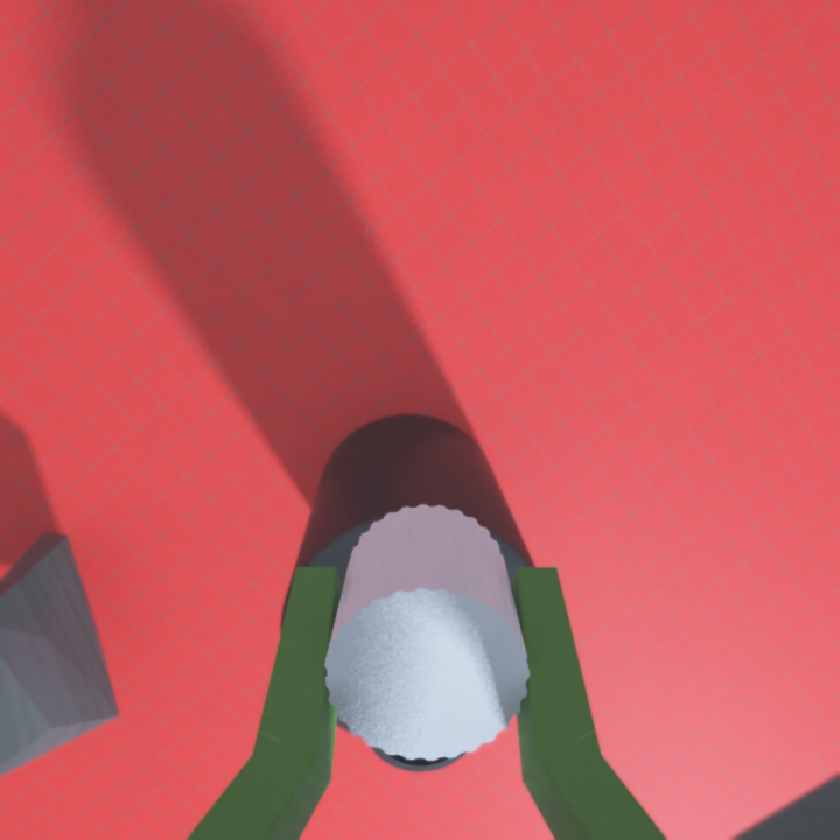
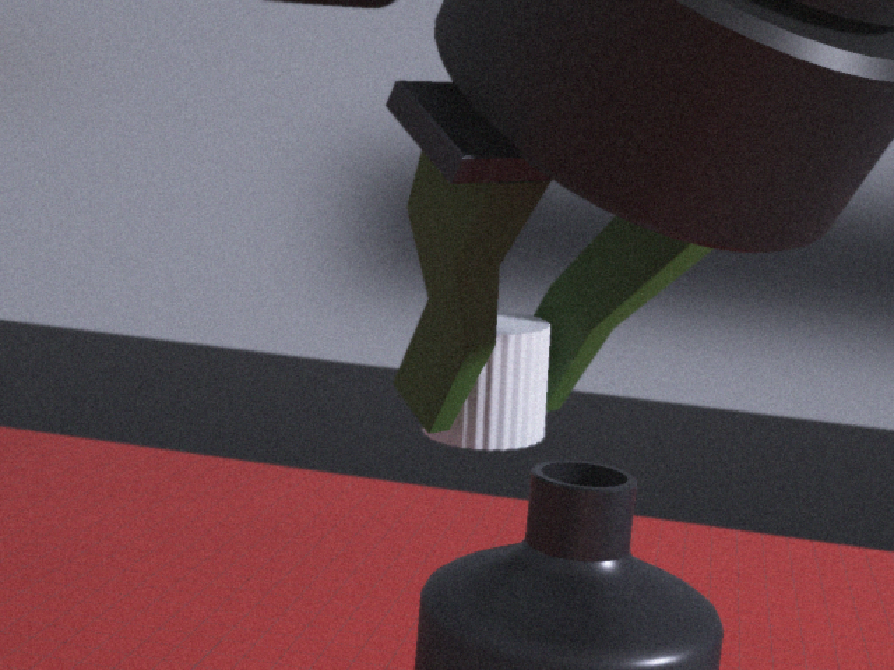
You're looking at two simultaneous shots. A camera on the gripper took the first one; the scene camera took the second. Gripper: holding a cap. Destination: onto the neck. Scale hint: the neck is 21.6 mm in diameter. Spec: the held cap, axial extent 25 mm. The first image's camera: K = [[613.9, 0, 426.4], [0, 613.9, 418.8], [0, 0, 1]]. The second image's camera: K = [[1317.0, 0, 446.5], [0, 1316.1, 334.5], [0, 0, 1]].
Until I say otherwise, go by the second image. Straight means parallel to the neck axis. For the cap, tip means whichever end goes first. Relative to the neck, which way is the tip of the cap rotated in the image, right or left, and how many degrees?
Right, 2.1 degrees
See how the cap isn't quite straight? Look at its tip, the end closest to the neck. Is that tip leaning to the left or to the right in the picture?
Right
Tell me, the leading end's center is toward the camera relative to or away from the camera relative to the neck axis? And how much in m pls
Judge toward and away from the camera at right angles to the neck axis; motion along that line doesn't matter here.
away, 0.023 m
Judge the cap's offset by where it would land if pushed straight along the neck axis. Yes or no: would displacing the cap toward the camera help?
Yes
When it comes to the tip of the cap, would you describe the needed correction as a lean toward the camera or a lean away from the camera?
Toward
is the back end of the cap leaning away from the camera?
no
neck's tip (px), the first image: [422, 727]
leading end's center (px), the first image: [426, 577]
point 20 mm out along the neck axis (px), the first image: [429, 825]
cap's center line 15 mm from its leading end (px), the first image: [426, 630]
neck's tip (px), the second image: [584, 474]
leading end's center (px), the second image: [483, 432]
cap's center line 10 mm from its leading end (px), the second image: [485, 388]
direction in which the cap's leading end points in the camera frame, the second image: [-0.04, 0.98, 0.21]
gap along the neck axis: 0.001 m
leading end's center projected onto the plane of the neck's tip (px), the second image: [482, 436]
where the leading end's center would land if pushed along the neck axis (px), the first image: [426, 574]
